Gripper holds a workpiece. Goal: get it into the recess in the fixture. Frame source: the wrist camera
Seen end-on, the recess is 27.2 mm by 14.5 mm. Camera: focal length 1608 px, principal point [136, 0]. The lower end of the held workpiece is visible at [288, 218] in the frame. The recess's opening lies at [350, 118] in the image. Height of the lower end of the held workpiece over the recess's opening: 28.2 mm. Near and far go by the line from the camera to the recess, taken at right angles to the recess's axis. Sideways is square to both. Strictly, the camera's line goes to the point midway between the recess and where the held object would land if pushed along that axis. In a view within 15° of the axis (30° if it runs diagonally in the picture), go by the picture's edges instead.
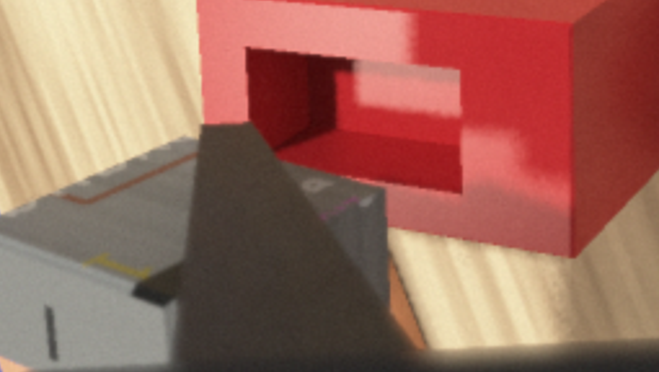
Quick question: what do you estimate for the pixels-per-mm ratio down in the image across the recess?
8.8

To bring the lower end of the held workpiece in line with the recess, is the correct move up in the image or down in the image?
up

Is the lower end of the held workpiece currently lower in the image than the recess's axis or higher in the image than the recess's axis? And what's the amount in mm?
5 mm lower

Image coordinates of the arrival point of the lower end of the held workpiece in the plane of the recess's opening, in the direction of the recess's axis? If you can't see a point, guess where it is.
[409, 132]

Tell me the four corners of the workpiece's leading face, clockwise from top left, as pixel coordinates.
[196, 142], [384, 191], [388, 300], [203, 241]

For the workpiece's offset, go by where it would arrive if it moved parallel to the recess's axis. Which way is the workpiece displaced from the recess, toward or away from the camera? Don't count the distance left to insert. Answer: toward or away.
toward

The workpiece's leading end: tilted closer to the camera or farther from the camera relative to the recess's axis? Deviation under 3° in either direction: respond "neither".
closer

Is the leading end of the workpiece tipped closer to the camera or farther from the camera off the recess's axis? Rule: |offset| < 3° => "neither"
closer

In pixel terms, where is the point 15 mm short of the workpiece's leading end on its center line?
[184, 271]

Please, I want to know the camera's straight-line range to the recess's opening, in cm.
18.7 cm

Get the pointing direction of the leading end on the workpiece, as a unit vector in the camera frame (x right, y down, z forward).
[0.70, -0.24, 0.67]
